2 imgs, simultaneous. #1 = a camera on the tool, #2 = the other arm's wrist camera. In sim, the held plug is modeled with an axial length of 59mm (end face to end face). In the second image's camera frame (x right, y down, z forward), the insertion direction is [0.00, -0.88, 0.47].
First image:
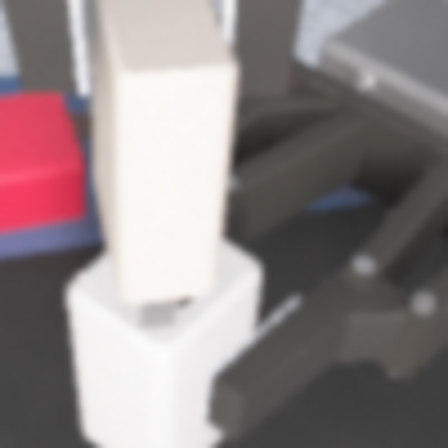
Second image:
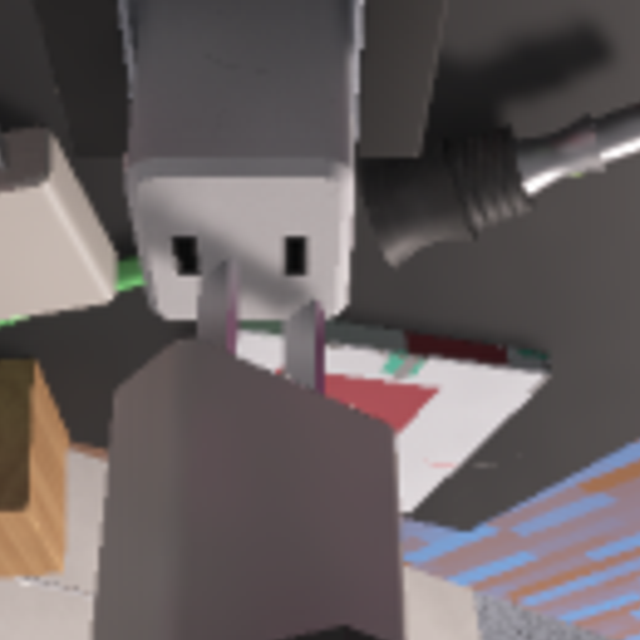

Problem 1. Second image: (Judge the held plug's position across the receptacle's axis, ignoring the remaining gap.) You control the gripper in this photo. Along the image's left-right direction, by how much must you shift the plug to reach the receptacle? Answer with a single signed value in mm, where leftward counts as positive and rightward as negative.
+2.6 mm
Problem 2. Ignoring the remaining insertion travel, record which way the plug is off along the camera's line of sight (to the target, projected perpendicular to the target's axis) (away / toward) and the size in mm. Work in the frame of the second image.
Away, 6.1 mm
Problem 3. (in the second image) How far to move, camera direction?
6.1 mm toward the camera.
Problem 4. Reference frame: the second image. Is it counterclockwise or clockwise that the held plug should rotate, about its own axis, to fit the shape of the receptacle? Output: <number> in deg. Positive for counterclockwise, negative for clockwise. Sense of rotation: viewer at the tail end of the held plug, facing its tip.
38.8
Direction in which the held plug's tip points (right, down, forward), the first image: [-0.04, 0.61, 0.79]
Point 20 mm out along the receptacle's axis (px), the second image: (236, 404)
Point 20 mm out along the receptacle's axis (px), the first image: (164, 195)
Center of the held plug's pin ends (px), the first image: (150, 299)
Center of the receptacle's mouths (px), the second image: (240, 256)
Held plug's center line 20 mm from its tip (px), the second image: (259, 432)
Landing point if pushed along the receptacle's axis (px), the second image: (262, 288)
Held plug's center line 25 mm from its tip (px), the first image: (153, 195)
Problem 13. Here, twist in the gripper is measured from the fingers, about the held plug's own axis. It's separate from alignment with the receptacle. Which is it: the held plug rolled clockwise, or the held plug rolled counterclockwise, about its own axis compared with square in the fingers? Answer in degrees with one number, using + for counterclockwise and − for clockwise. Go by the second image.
11.7
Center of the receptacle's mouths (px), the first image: (163, 274)
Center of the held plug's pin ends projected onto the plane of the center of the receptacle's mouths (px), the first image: (150, 300)
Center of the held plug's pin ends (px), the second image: (262, 290)
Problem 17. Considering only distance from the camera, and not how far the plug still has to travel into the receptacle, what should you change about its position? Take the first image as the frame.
Move it farther from the camera
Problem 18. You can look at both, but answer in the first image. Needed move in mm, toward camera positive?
-6.2 mm
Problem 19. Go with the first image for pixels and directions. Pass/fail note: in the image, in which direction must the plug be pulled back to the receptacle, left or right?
Right
